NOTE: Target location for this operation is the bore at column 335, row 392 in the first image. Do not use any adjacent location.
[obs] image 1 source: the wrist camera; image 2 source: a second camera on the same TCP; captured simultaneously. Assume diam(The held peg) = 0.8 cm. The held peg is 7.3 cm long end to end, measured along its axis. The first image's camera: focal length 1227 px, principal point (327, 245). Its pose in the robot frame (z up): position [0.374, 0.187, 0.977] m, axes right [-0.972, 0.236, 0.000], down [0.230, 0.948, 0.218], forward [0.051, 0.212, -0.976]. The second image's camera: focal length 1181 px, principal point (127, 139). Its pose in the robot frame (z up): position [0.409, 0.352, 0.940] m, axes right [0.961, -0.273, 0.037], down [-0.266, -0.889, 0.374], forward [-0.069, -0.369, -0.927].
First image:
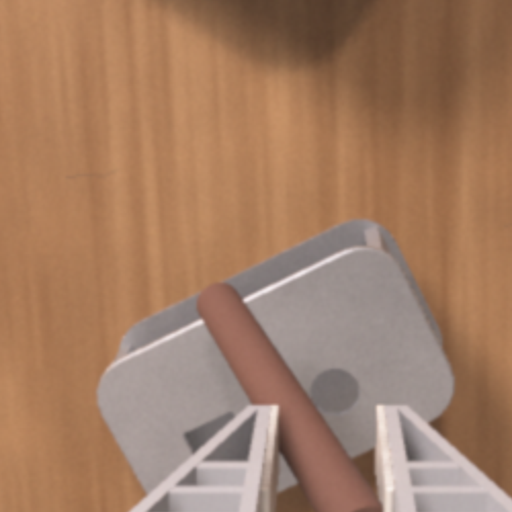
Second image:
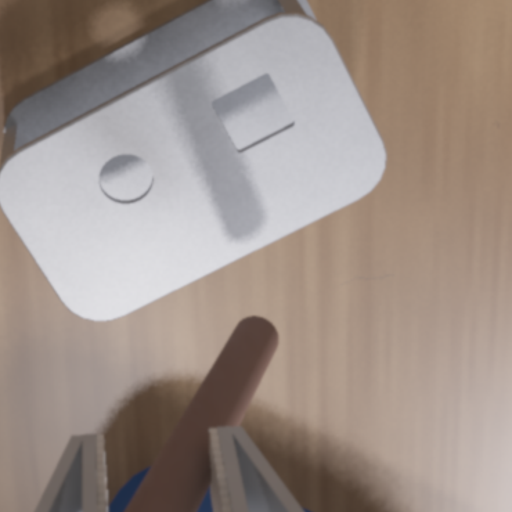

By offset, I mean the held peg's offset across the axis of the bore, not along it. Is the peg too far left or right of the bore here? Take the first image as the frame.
left
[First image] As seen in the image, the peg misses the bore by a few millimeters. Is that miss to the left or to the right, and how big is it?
To the left, 24 mm
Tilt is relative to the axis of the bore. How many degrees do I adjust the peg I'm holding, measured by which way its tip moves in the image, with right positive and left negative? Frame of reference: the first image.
20°
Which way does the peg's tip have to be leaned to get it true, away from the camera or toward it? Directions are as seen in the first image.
Away
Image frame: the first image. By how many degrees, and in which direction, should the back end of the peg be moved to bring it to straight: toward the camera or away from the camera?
7°, toward the camera
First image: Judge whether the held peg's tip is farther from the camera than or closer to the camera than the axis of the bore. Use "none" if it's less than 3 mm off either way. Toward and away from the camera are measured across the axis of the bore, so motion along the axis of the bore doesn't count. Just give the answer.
Closer
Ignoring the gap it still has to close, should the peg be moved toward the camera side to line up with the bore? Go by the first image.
No
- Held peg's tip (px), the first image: (218, 303)
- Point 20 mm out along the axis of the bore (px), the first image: (335, 429)
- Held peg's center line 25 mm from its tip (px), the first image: (257, 364)
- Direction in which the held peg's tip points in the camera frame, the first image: [-0.33, -0.36, 0.87]
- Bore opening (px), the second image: (126, 179)
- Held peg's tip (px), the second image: (256, 337)
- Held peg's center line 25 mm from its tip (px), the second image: (223, 397)
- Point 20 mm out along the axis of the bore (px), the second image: (130, 228)
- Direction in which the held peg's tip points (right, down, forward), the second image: [0.30, -0.21, 0.93]
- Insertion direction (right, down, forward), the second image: [-0.04, -0.37, 0.93]
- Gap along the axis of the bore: 18 mm
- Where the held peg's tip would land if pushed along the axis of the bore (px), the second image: (243, 286)
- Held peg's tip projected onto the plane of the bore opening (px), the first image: (226, 278)
